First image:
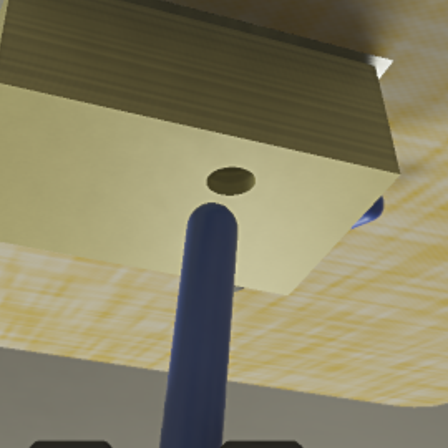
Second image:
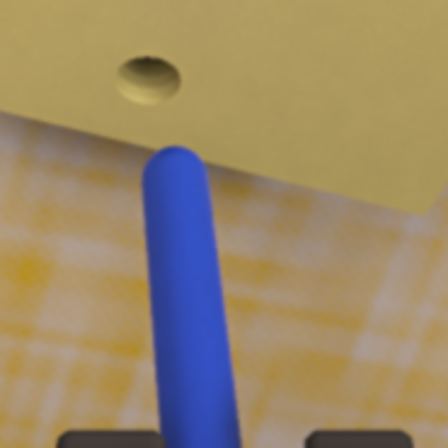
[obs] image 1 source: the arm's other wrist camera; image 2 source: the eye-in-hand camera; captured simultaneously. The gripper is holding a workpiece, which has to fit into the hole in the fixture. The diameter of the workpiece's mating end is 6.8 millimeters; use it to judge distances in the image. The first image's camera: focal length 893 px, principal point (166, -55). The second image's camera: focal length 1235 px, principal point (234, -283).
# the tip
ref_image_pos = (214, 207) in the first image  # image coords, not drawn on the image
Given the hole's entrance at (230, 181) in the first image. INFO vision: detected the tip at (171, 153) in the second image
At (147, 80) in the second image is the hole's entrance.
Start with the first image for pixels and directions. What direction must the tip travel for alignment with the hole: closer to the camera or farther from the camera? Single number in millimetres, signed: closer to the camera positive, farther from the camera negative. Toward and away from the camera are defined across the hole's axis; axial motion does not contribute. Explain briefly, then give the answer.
The first image: tip at (214, 207), hole at (230, 181)
The second image: tip at (171, 153), hole at (147, 80)
Let g be the gap along the axis, d the offset away from the first image's camera, and s the offset to the right in the first image
s ≈ -2.5 mm
In the first image it looks 3.3 mm out along the axis: 0.83 g + 0.56 d + 0.01 s = 3.3
In the second image it looks 7.0 mm out along the axis: 0.73 g - 0.67 d + 0.11 s = 7.0
Solving: g = 6.5 mm, d = -3.7 mm
Final answer: -3.7
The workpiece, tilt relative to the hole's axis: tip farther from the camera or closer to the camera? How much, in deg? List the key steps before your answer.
Tip at (214, 207)
20 mm back along its center line: (200, 353)
If it were straight, that would be at (221, 357)
The difference has a component of 3.0 px closer to the camera
At about 3.82 px/mm, that's 3.0 / 3.82 = 0.8 mm
Its rear end leans asin(0.8 / 20) = 2° that way, so its tip points farther from the camera
Final answer: 2° farther
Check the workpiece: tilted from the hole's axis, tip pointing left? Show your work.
Tip at (214, 207)
20 mm back along its center line: (200, 353)
If it were straight, that would be at (221, 357)
The difference has a component of 21.1 px left
At about 8.51 px/mm, that's 21.1 / 8.51 = 2.5 mm
Its rear end leans asin(2.5 / 20) = 7° that way, so its tip points right
Final answer: No
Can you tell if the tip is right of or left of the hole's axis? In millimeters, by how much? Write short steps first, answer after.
Tip at (214, 207), hole at (230, 181)
Gap along the axis ≈ 6.5 mm
Pushed straight in, it lands at (212, 166)
Its miss has a component of 17.5 px left
Scale that way ≈ 7.08 px/mm
Offset = 17.5 / 7.08 = 2.5 mm
Final answer: 2.5 mm left
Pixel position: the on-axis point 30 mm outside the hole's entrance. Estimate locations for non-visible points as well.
(244, 400)
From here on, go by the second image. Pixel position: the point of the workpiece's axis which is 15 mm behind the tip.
(185, 287)
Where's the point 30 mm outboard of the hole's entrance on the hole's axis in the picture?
(126, 349)
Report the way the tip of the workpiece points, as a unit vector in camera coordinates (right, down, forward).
[-0.13, -0.53, 0.84]
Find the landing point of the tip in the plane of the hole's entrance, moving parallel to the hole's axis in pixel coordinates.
(174, 104)
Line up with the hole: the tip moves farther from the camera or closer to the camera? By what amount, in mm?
3.4 mm closer
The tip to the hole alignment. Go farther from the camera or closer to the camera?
Closer
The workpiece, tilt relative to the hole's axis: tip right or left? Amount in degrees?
7° left
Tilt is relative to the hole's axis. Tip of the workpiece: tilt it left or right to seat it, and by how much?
Right by 7°
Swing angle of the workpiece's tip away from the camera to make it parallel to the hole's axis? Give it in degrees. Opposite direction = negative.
1
